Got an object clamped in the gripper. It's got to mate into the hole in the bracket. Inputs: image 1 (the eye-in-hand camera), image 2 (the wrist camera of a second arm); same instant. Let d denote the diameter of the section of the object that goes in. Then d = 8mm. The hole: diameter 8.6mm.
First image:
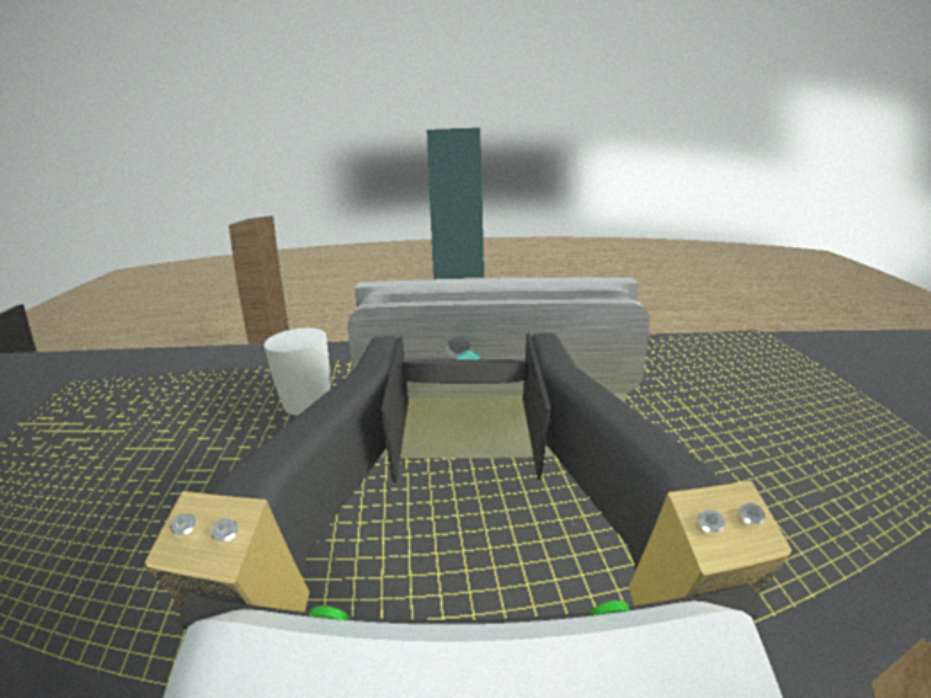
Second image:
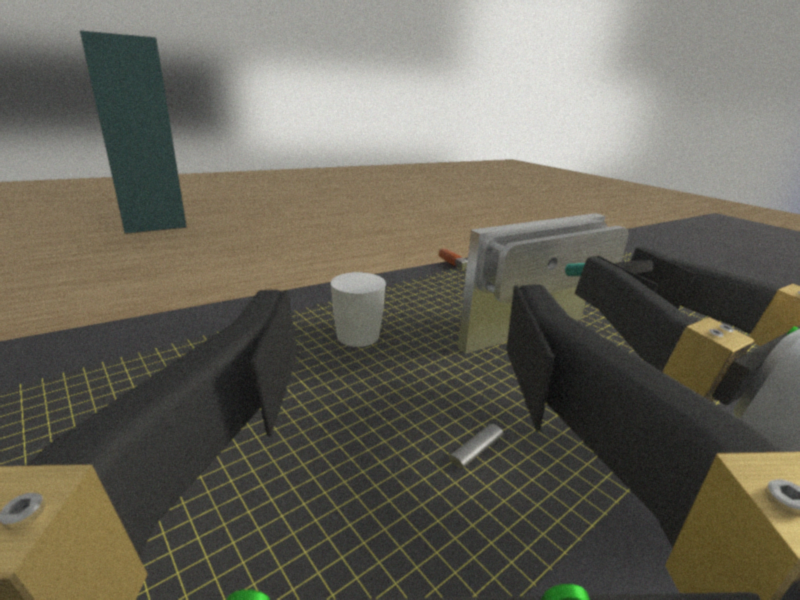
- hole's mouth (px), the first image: (458, 348)
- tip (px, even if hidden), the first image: (469, 362)
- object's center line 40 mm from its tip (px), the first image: (464, 371)
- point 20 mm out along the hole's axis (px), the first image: (455, 372)
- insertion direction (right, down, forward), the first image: [0.03, -0.39, 0.92]
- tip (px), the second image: (569, 270)
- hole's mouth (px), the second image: (552, 264)
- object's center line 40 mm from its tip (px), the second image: (630, 268)
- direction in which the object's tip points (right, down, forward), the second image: [-0.48, -0.04, 0.88]
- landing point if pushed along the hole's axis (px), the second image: (556, 265)
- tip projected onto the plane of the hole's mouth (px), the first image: (470, 351)
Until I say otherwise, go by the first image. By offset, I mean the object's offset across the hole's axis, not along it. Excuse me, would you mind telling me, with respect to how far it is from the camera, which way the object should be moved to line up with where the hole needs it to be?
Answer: Nearer the camera
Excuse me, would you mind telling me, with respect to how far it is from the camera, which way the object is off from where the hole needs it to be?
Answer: Too far from the camera
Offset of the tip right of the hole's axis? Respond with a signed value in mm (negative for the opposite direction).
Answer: 4.4
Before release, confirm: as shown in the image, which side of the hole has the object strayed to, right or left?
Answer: Right
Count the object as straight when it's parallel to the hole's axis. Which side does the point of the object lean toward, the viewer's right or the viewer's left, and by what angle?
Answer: The viewer's right, 2.7°
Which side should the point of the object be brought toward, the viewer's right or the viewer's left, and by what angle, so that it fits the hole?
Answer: The viewer's left, 2.7°
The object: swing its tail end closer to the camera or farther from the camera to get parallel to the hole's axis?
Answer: farther
